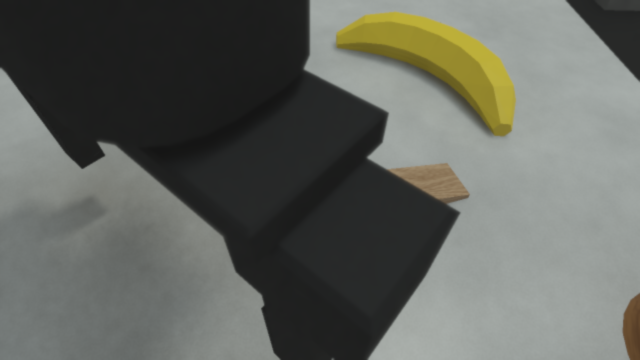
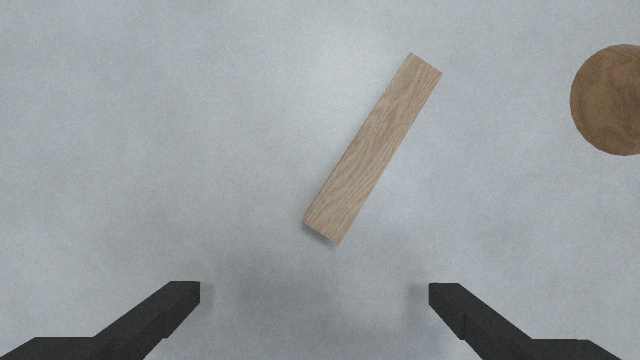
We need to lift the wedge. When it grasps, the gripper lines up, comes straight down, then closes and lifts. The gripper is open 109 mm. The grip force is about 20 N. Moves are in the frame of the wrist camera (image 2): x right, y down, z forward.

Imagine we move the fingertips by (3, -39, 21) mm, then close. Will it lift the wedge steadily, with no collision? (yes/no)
yes
